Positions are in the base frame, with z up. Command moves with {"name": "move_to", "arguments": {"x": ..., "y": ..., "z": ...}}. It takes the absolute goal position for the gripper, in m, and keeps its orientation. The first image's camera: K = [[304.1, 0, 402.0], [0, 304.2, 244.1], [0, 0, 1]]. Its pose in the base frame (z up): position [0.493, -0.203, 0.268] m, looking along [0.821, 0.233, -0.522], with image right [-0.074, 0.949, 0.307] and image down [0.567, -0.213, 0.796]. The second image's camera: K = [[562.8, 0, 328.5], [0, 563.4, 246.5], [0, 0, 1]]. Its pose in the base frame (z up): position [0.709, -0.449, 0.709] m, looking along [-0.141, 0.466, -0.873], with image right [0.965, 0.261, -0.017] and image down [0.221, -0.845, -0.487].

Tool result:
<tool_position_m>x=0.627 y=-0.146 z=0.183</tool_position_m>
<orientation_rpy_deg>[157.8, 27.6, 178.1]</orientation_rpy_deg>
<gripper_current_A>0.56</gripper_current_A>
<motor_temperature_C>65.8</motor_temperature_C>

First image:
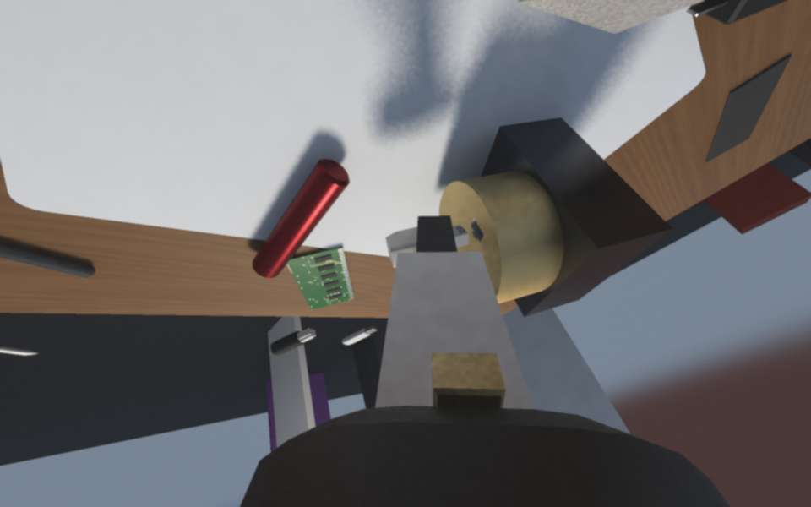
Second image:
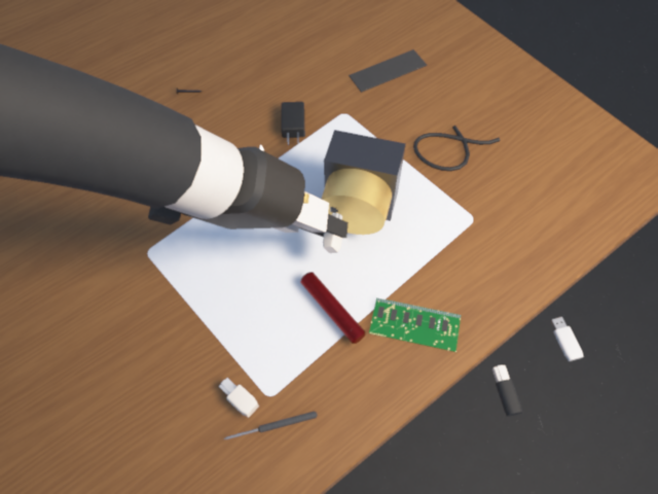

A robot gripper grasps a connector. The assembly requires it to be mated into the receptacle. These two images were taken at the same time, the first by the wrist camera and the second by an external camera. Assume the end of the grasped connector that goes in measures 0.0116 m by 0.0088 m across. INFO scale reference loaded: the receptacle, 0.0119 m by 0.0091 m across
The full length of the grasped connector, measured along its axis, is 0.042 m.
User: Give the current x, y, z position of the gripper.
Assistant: x=0.627 y=-0.146 z=0.183
